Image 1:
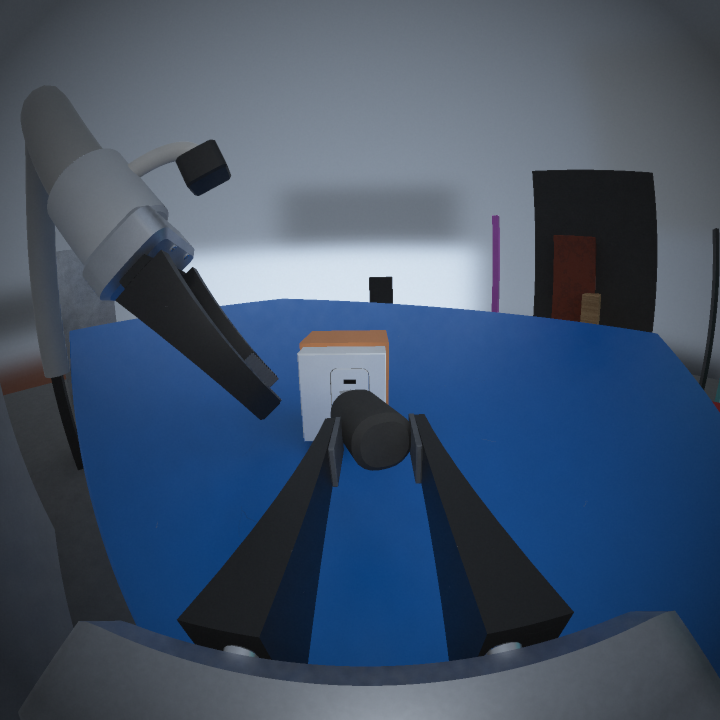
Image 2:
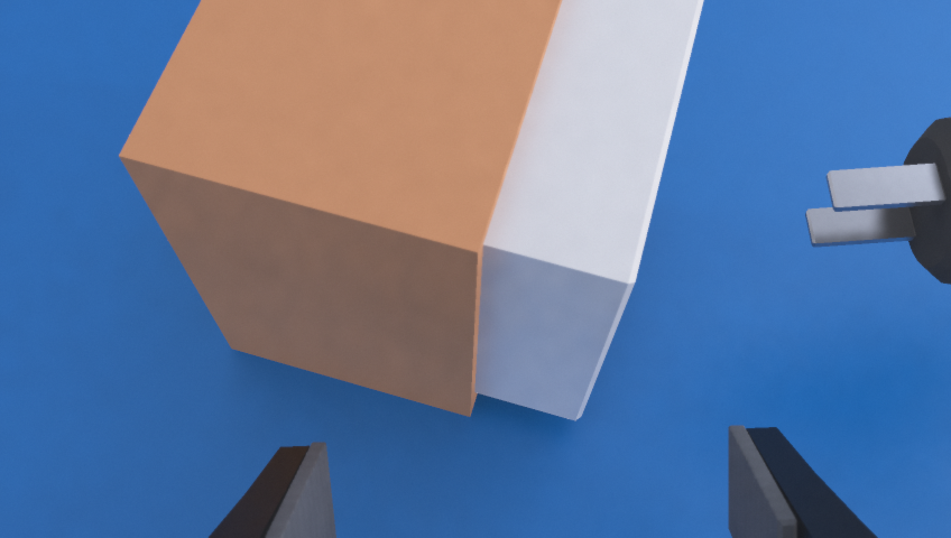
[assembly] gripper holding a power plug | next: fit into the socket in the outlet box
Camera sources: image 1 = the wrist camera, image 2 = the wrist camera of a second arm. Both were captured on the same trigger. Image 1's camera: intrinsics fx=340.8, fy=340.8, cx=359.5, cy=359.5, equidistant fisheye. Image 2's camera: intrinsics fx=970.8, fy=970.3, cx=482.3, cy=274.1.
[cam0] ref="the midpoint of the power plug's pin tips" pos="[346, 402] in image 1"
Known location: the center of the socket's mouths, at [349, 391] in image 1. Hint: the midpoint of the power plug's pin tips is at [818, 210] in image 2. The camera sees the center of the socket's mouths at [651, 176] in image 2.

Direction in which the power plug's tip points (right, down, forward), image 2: [-1.00, 0.07, 0.03]
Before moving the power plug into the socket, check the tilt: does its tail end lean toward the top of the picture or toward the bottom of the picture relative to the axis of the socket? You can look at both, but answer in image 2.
Up
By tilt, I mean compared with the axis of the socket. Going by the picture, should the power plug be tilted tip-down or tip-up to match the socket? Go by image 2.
tip-up
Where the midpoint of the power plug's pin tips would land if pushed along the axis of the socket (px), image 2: [654, 168]
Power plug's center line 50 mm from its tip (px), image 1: [376, 435]
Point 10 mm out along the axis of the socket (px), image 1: [348, 397]
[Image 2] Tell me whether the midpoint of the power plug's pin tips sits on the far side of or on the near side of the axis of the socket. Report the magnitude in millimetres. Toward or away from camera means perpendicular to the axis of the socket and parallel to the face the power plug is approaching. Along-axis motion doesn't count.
Near side, 2.7 mm
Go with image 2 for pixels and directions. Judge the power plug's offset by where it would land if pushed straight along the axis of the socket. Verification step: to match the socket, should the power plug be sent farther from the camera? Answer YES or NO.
YES
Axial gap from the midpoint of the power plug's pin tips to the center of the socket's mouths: 26.5 mm
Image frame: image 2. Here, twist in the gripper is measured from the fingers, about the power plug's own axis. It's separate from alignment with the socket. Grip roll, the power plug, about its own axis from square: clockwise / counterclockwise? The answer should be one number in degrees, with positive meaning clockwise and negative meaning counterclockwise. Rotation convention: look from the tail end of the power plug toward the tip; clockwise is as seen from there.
-1
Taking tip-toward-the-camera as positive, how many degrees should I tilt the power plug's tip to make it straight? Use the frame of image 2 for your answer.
-7 degrees
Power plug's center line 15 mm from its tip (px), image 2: [914, 203]
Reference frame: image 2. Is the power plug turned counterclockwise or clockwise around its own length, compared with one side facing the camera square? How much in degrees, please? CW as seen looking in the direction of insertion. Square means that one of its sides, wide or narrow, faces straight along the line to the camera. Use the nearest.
Clockwise, 26°
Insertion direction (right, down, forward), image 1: [0.04, -0.25, 0.97]
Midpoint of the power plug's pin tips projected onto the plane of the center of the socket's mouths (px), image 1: [349, 386]
